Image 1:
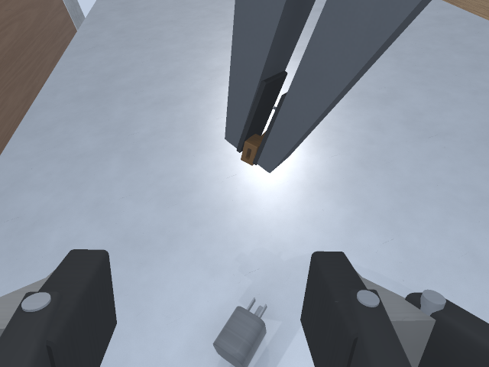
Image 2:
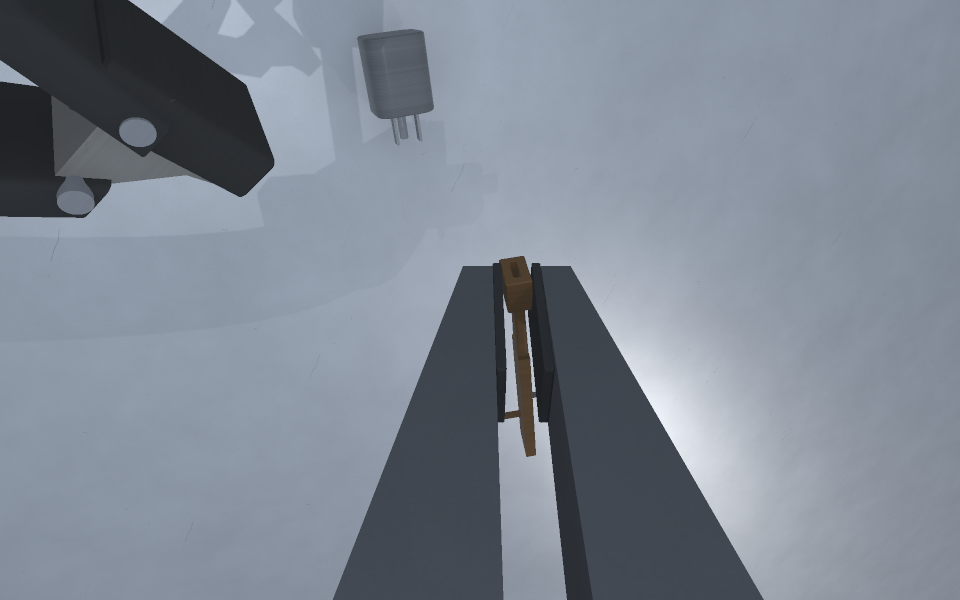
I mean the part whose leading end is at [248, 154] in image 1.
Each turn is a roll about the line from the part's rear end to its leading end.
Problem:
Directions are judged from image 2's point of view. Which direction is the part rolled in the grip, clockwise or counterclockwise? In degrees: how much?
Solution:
8 degrees counterclockwise

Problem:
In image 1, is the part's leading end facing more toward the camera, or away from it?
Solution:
toward

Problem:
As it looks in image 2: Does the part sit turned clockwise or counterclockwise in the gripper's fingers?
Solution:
counterclockwise

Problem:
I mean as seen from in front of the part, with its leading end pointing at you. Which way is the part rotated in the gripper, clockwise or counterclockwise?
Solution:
counterclockwise

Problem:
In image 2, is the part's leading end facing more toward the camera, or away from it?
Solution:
toward

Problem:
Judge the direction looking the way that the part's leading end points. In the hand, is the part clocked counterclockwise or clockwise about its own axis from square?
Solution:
clockwise
